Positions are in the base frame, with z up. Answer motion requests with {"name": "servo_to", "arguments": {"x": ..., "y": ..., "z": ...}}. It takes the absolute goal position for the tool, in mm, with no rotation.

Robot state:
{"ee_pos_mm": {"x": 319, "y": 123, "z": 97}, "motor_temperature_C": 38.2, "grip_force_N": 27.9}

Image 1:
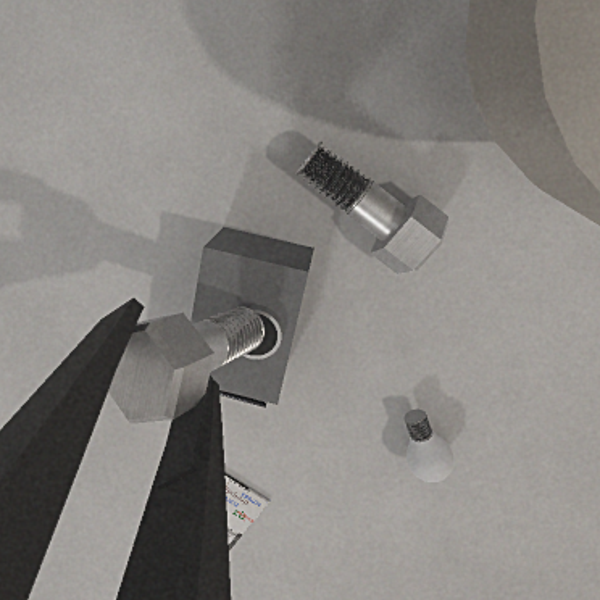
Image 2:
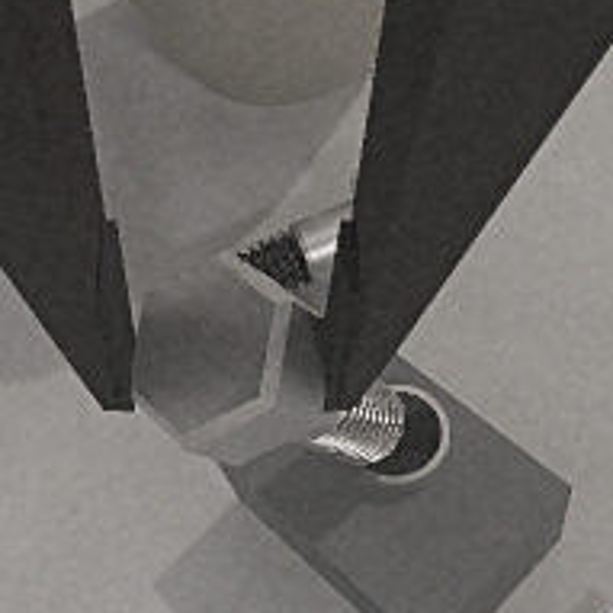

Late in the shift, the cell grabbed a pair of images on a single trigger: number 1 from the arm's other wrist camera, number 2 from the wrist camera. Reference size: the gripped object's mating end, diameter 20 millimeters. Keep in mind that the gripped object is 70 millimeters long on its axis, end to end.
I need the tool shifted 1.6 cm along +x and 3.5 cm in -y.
{"name": "servo_to", "arguments": {"x": 335, "y": 88, "z": 97}}
